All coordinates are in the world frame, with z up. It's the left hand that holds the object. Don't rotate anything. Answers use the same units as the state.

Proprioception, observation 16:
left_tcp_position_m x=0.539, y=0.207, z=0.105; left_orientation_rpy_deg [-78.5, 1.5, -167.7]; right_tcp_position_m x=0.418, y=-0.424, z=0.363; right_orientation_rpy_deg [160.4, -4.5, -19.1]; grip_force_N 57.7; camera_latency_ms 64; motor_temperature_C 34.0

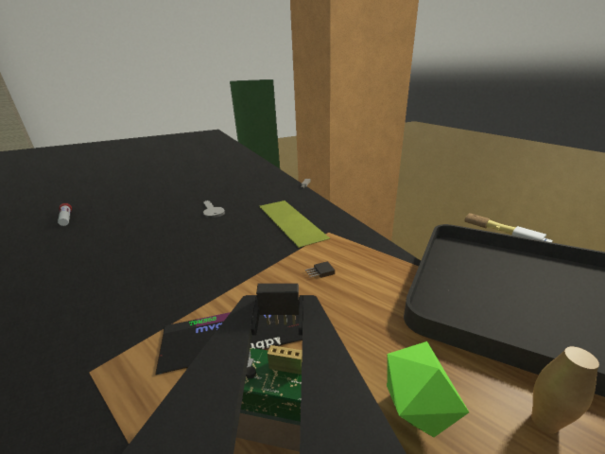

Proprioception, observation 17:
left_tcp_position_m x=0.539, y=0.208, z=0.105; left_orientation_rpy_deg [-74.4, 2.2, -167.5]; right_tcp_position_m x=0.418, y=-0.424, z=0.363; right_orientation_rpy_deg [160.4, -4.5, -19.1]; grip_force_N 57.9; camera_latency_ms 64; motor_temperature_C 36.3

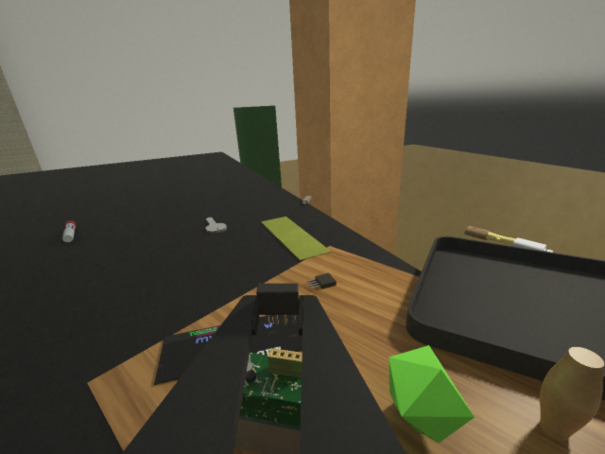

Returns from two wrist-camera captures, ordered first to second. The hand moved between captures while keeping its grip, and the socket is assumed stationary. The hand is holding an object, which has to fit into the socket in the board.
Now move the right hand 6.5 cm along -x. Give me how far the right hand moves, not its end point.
x=-0.065, y=0.000, z=0.000
